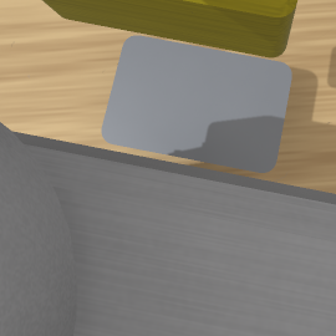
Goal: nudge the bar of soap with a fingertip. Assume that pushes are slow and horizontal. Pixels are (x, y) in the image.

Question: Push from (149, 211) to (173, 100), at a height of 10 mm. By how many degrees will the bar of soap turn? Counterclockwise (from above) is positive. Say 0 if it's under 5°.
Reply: -19
